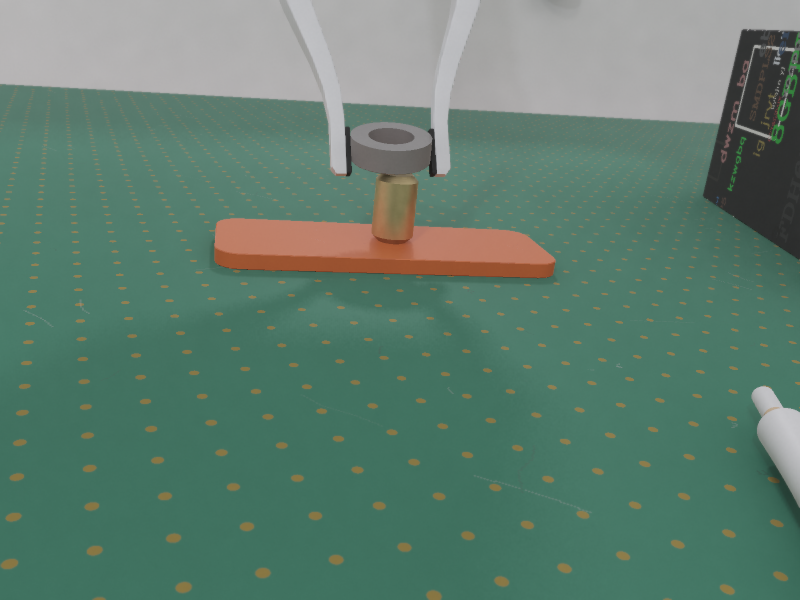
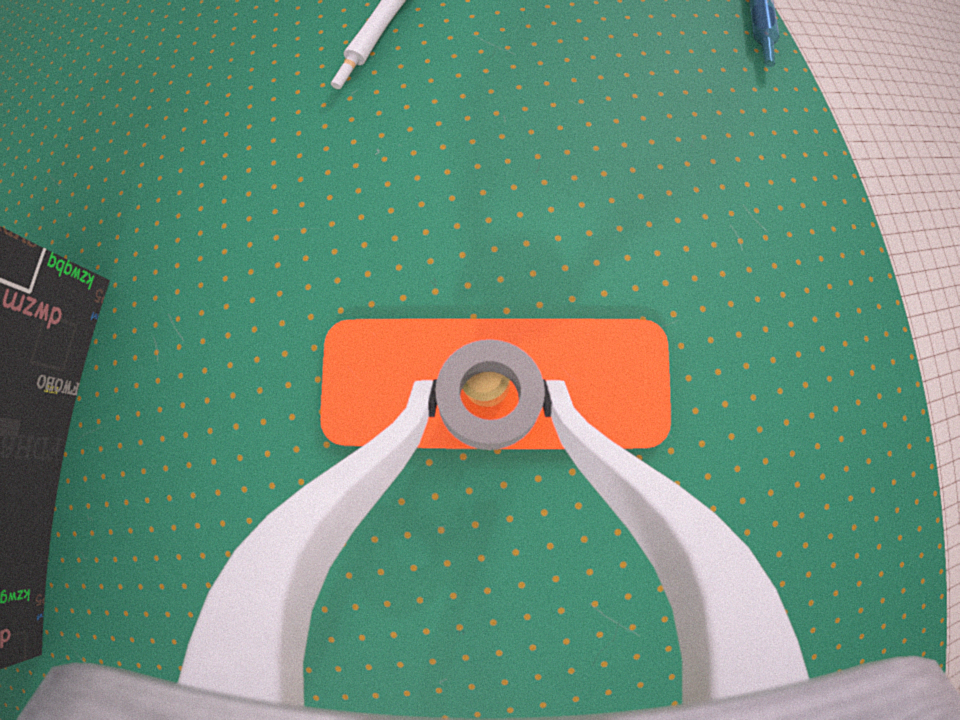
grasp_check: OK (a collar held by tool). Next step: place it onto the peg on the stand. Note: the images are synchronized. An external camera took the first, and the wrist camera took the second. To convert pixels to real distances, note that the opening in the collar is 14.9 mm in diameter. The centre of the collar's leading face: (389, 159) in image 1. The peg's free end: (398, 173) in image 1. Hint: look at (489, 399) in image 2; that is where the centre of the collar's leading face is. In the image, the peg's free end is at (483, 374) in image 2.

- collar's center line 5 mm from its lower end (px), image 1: (390, 144)
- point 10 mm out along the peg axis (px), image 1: (401, 142)
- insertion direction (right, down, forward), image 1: [-0.10, 0.93, 0.34]
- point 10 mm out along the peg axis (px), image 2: (481, 368)
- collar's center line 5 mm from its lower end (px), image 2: (489, 393)
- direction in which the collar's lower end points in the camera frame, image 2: [-0.01, 0.35, 0.94]
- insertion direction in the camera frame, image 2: [0.06, 0.17, 0.98]
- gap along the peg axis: 3.1 mm
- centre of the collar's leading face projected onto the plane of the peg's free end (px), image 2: (489, 400)
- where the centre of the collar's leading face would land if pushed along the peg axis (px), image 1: (389, 168)

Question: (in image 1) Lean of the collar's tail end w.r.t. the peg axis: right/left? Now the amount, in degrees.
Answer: 1° left

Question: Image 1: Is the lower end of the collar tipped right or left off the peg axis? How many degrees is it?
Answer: 1° right

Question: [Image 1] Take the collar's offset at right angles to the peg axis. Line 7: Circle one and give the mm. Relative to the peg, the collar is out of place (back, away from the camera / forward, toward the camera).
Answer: Back, away from the camera, 6.4 mm

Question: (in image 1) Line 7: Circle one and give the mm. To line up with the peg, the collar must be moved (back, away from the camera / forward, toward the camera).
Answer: Forward, toward the camera, 6.4 mm

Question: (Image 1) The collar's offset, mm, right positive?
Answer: -3.0 mm

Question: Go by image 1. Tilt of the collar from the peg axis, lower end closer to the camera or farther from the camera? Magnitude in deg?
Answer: 11° farther
